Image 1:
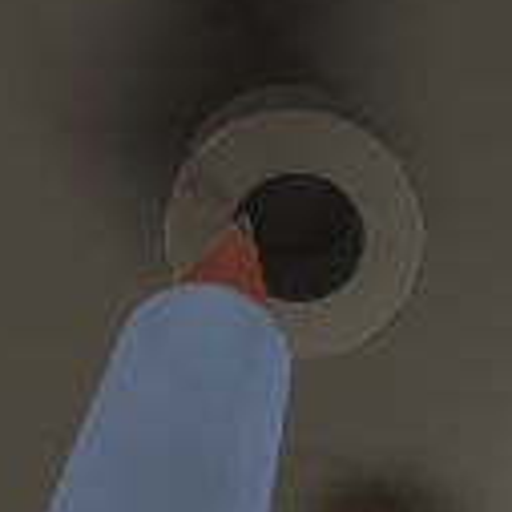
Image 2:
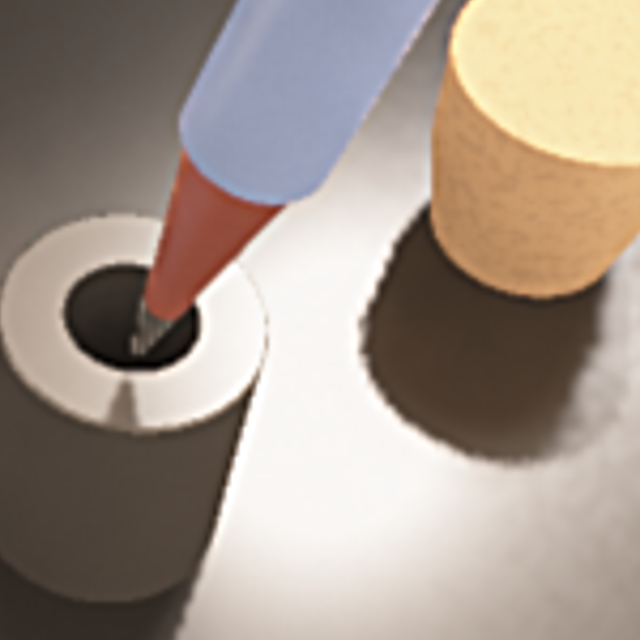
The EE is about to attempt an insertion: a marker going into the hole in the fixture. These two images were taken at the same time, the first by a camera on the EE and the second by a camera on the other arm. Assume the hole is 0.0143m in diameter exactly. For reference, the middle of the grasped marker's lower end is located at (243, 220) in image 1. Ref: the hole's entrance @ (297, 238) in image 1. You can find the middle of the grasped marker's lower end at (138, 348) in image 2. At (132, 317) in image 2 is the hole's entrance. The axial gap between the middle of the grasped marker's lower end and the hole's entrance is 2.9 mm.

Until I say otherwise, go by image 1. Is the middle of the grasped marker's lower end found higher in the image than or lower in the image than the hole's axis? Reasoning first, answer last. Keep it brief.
Leading end at (243, 220), hole at (297, 238)
Gap along the axis ≈ 2.9 mm
Pushed straight in, it lands at (243, 215)
Its miss has a component of 19.4 px up in the image
Scale that way ≈ 9.14 px/mm
Offset = 19.4 / 9.14 = 2.1 mm
=> higher
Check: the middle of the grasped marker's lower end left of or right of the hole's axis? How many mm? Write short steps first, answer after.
Leading end at (243, 220), hole at (297, 238)
Gap along the axis ≈ 2.9 mm
Pushed straight in, it lands at (243, 215)
Its miss has a component of 55.0 px left
Scale that way ≈ 9.51 px/mm
Offset = 55.0 / 9.51 = 5.8 mm
=> left, 5.8 mm
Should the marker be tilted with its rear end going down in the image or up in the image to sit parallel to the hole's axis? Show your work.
Leading end at (243, 220)
50 mm back along its center line: (171, 476)
If it were straight, that would be at (237, 360)
The difference has a component of 125.6 px down in the image
At about 13.95 px/mm, that's 125.6 / 13.95 = 9.0 mm
Its rear end leans asin(9.0 / 50) = 10° that way, so its leading end points up in the image
=> up
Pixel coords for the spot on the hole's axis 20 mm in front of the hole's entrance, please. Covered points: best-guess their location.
(304, 281)
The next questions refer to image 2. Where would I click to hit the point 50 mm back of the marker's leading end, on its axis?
(331, 7)
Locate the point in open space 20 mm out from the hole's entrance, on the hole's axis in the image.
(157, 191)
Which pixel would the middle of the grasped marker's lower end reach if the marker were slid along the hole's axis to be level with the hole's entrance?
(134, 366)
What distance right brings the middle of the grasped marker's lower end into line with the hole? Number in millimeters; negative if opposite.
-1.2
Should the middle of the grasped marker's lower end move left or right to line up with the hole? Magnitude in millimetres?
left, 1.2 mm
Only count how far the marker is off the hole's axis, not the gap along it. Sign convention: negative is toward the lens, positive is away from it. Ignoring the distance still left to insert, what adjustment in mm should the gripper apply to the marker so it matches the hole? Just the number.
6.1
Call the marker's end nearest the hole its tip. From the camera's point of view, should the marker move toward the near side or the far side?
Toward the far side.
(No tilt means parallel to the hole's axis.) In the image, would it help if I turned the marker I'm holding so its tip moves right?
Yes
